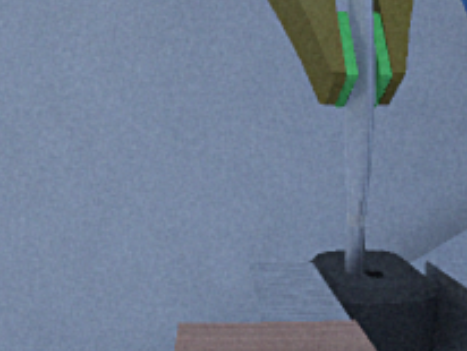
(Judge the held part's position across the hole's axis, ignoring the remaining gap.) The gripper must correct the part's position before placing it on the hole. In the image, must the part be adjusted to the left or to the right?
To the right
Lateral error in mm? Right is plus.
-3.8 mm
